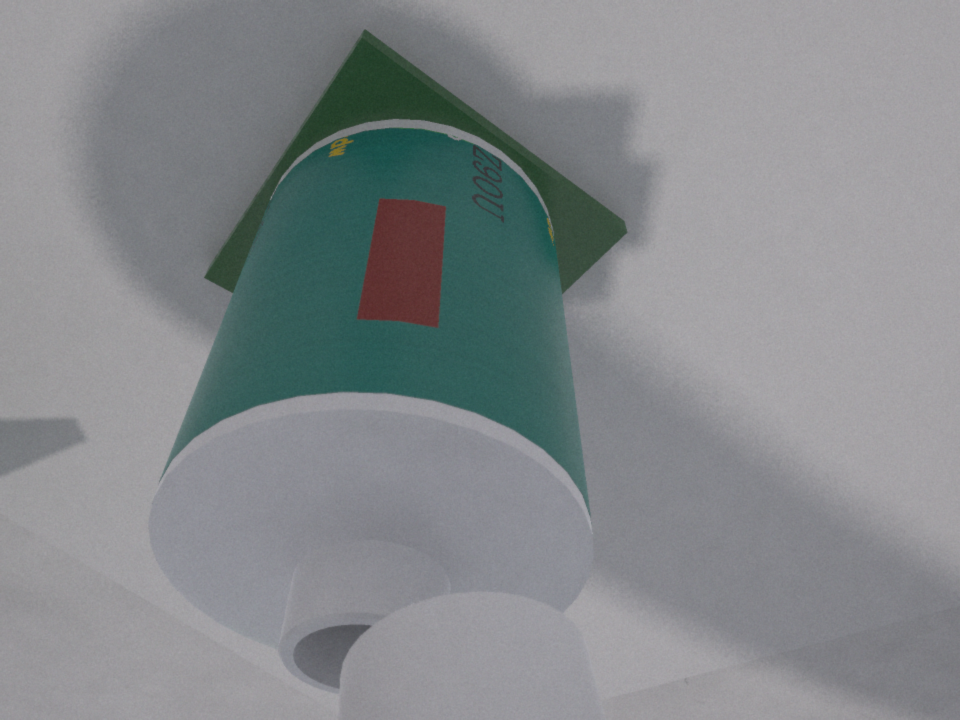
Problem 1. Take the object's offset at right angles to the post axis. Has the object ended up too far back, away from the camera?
No
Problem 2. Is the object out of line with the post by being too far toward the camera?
Yes
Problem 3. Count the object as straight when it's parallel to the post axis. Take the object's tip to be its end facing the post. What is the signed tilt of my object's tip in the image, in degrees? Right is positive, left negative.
-5°
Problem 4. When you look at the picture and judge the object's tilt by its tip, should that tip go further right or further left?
The tip should go further right.
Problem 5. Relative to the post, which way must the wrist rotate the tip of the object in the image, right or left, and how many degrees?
Right, 5 degrees
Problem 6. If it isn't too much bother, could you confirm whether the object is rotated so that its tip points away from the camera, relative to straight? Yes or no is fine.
Yes
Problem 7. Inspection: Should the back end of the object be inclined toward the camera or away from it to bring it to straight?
The back end should be inclined 8° away from the camera.
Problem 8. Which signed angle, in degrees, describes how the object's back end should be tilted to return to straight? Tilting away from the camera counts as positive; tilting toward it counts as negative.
+8°
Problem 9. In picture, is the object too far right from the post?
Yes
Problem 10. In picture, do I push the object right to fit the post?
No
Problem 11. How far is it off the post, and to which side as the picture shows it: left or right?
13 mm to the right
